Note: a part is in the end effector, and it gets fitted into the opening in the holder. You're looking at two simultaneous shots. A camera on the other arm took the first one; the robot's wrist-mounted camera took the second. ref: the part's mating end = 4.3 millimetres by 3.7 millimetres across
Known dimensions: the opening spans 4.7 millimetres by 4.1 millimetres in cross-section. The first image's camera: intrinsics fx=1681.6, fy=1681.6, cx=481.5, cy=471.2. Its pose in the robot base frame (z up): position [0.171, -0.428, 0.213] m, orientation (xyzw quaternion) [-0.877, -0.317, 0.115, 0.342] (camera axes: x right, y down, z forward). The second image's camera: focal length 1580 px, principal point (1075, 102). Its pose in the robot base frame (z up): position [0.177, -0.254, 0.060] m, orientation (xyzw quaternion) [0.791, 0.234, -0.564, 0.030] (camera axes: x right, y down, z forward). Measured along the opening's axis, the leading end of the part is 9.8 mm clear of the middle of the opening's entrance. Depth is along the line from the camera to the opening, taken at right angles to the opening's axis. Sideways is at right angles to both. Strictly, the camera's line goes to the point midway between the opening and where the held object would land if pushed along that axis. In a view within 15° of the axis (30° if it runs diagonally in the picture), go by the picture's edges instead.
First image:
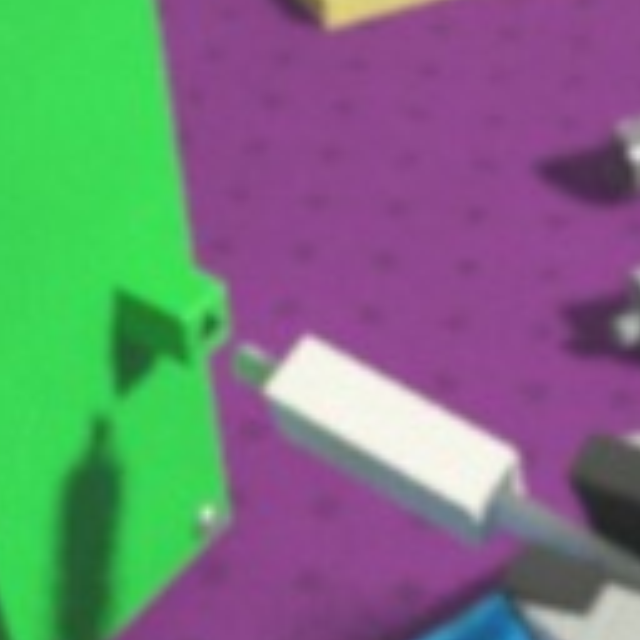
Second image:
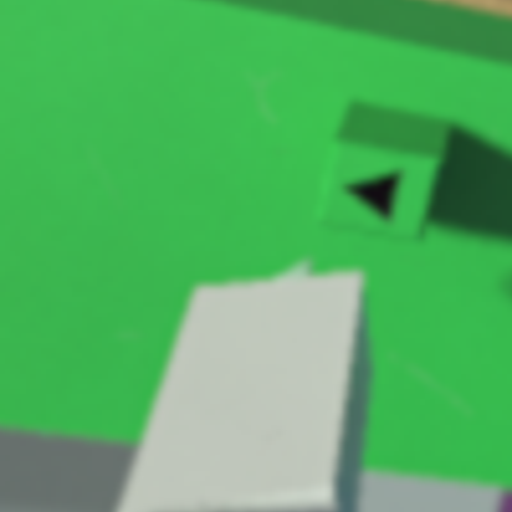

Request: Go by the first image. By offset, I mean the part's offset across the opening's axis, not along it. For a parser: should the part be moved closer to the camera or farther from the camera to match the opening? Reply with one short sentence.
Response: It should be moved farther from the camera.
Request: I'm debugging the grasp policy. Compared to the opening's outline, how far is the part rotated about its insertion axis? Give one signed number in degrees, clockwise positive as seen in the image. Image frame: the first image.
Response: -16°
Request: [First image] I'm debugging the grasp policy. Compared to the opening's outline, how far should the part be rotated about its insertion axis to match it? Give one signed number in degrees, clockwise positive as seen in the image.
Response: 16°
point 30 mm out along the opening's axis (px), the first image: (397, 420)
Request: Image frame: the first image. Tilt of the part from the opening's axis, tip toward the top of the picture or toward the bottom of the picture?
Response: up
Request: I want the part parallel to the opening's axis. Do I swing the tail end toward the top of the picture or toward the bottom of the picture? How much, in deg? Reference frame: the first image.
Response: 3° up
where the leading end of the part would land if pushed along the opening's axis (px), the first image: (179, 325)
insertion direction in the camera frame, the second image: [-0.29, -0.31, 0.91]
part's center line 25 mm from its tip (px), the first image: (403, 448)
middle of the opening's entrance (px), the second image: (378, 193)
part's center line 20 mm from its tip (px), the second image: (270, 405)
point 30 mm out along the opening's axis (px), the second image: (331, 346)
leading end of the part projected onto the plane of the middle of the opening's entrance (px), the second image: (315, 236)
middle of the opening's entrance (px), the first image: (208, 327)
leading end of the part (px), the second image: (298, 282)
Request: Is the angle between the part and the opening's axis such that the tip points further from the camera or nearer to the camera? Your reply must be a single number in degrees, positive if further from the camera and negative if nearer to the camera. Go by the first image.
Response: -2
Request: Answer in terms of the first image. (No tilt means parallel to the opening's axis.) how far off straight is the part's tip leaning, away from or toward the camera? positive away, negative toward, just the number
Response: -2°
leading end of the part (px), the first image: (240, 355)
